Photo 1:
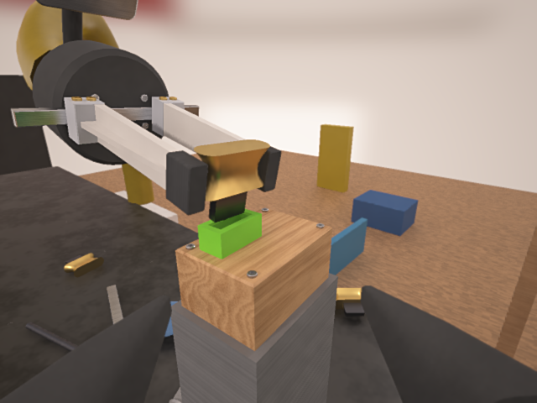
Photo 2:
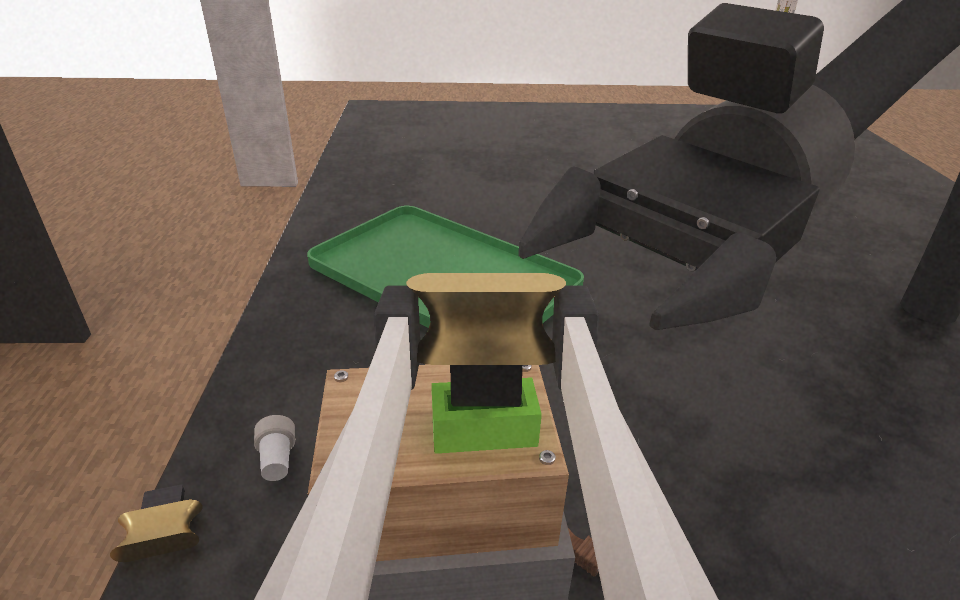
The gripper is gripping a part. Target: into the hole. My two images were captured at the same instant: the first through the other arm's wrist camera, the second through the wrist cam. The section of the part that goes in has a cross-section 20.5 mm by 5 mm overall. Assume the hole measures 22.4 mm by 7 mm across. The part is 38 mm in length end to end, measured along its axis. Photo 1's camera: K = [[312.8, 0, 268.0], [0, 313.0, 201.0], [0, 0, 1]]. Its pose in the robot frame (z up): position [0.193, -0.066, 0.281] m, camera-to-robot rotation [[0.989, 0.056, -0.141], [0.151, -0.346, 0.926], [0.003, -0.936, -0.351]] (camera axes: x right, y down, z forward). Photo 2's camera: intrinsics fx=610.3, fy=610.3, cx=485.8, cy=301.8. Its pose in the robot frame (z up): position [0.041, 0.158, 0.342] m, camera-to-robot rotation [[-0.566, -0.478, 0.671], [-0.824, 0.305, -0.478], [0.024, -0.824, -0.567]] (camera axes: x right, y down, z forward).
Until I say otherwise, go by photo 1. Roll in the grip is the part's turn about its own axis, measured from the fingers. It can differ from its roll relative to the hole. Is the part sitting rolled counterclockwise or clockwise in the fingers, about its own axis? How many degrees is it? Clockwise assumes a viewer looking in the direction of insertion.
0 degrees

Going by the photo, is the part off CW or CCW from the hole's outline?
It's off 6° CW.

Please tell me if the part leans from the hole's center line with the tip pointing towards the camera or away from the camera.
away

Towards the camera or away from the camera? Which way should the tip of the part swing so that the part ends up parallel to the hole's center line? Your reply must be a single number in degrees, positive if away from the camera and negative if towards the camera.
-8

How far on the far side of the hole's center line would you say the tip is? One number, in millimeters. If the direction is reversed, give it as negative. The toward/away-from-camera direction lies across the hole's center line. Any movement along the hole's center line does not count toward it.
+2.0

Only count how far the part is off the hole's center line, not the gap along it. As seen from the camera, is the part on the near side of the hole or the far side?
far

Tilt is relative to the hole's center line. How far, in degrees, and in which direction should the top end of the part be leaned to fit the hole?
8° to the left

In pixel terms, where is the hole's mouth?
[231, 219]

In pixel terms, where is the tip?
[227, 215]

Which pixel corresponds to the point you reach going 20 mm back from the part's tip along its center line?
[230, 181]

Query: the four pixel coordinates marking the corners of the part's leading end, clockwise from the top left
[209, 218], [237, 209], [243, 213], [215, 223]

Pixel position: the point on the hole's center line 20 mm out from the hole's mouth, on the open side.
[229, 182]

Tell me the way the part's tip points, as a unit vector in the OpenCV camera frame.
[-0.16, 0.88, 0.45]

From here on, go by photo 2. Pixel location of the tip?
[486, 401]

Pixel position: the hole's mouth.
[485, 398]

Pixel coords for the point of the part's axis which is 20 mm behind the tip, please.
[486, 341]

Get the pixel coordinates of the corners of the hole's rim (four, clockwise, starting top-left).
[447, 392], [520, 388], [523, 404], [448, 408]

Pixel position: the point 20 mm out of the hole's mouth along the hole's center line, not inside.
[486, 346]

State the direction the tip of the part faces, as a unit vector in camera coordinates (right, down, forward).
[0.00, 0.92, 0.40]

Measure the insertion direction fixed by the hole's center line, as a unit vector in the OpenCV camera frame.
[-0.02, 0.82, 0.57]

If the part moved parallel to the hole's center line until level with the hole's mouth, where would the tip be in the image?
[486, 405]

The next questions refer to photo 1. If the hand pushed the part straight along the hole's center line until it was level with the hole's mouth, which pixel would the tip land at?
[227, 218]

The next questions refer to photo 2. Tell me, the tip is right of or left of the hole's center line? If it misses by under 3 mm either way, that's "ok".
ok
